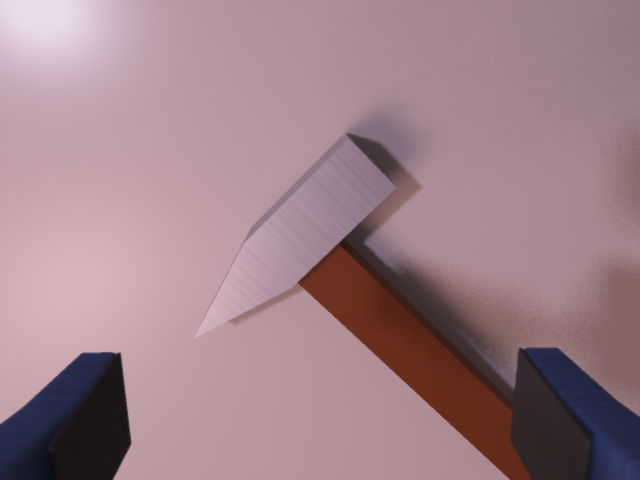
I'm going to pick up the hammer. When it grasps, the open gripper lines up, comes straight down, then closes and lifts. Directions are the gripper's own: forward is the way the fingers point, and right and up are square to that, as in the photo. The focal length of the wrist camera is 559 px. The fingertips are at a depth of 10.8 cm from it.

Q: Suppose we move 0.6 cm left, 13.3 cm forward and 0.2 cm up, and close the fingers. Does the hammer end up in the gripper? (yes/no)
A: yes

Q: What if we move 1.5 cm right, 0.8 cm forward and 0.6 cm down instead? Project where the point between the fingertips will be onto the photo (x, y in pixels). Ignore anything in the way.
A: (392, 400)

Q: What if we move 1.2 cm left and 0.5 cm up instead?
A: (256, 372)
